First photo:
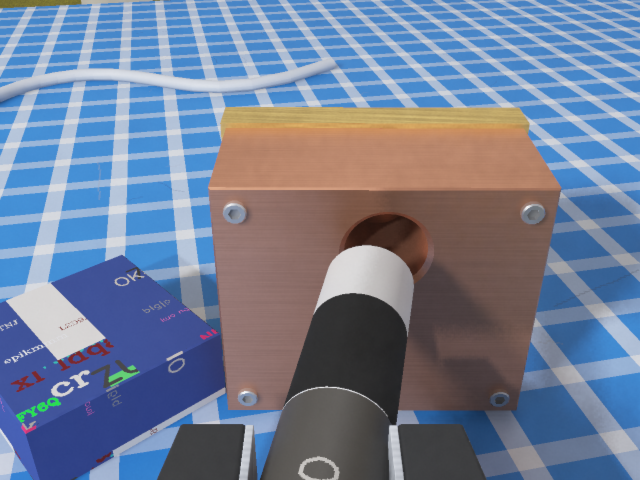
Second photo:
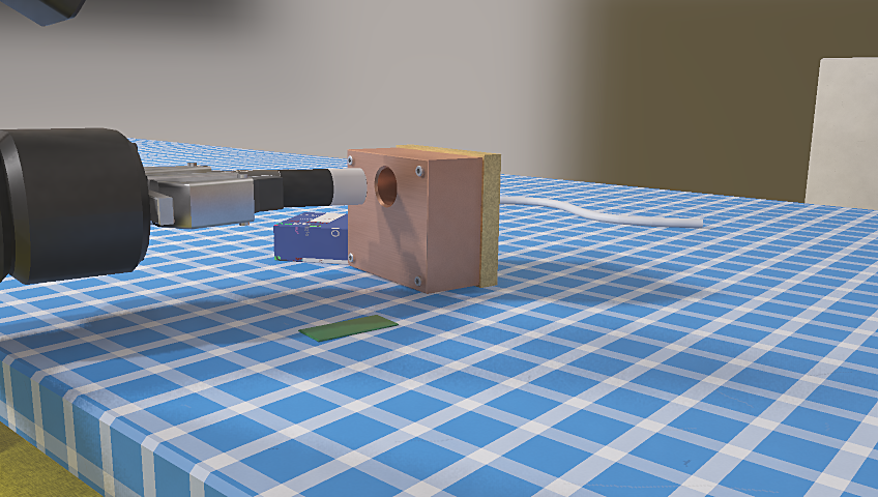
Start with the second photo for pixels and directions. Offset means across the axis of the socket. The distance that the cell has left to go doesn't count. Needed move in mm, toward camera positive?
4.3 mm
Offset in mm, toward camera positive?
-4.3 mm
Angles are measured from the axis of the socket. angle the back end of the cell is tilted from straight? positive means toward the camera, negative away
-10°
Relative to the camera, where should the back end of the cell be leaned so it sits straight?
Toward the camera
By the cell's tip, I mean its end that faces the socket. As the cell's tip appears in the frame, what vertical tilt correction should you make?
Tip tilted up
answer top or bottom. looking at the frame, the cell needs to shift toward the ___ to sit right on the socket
bottom
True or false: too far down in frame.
False
